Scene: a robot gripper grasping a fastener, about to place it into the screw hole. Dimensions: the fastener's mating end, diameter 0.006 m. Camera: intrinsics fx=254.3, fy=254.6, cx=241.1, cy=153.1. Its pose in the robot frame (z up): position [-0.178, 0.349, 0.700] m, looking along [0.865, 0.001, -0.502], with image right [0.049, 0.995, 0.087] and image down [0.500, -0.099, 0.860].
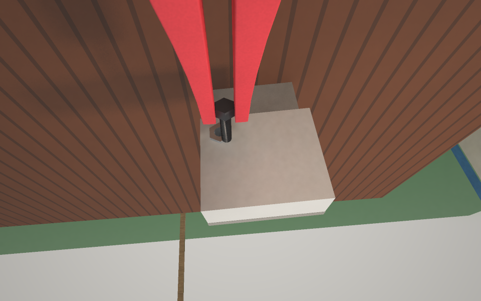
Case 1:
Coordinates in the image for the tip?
(226, 138)
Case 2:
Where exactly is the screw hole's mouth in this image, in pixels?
(219, 131)
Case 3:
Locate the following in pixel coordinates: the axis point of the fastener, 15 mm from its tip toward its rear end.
(225, 123)
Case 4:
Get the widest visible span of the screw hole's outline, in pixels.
11
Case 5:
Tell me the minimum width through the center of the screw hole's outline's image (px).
9
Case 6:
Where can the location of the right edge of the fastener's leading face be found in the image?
(231, 137)
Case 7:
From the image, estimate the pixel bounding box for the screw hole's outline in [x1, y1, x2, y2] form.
[214, 127, 225, 136]
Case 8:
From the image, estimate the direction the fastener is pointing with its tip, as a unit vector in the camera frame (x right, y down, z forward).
[-0.01, 0.49, 0.87]
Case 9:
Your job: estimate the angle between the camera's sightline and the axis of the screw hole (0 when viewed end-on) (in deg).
36
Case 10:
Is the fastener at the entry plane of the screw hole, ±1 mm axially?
Yes
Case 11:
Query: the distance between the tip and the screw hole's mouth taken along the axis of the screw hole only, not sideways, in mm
0
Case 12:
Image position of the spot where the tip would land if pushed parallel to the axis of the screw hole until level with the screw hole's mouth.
(226, 138)
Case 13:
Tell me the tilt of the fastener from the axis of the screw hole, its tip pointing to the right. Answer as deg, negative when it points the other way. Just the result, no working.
-3
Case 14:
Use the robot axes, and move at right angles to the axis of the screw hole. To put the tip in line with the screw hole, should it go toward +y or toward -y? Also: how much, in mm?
4 mm -y
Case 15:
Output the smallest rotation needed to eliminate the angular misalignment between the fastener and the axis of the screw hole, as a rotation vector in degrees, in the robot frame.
[0, -1, 3]
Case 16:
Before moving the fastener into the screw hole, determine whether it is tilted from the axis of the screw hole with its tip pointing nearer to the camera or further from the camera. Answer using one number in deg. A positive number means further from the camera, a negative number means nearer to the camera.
2
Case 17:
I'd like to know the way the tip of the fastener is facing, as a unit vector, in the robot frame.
[1.00, -0.06, -0.02]
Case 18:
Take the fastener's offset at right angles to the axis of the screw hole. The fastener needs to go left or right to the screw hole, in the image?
Left
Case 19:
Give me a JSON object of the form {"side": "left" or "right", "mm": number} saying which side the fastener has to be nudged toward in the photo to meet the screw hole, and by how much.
{"side": "left", "mm": 3}
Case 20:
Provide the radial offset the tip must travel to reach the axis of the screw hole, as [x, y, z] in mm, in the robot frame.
[0.0, -3.8, -5.4]
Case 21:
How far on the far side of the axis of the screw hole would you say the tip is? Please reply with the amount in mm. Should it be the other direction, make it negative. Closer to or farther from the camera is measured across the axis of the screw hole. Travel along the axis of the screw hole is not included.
-6
